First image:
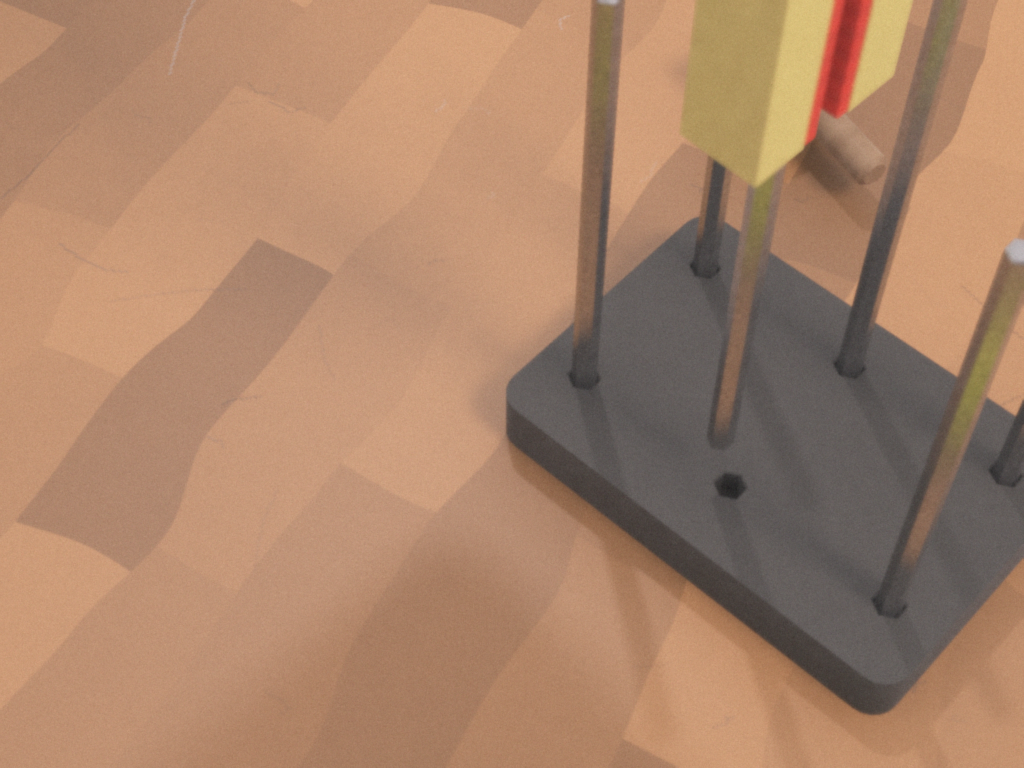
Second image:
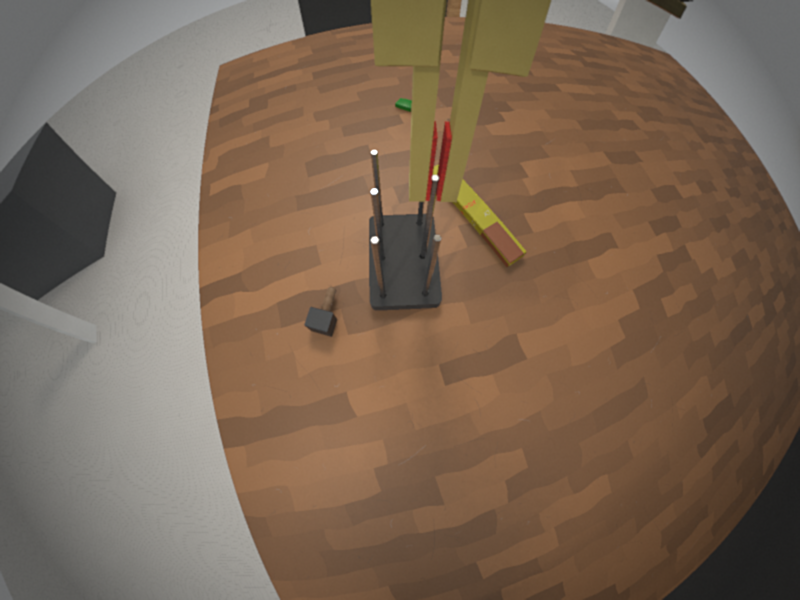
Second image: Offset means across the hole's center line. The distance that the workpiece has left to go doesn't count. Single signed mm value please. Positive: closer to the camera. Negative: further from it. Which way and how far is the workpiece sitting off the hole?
2.7
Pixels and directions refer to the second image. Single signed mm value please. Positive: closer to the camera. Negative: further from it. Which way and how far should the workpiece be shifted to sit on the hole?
-2.7
